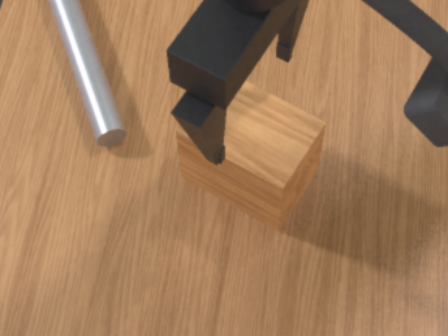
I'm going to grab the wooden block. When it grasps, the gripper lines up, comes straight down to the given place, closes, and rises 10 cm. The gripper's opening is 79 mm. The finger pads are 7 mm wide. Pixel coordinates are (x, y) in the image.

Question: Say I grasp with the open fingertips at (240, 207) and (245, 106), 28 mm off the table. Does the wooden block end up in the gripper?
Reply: Yes
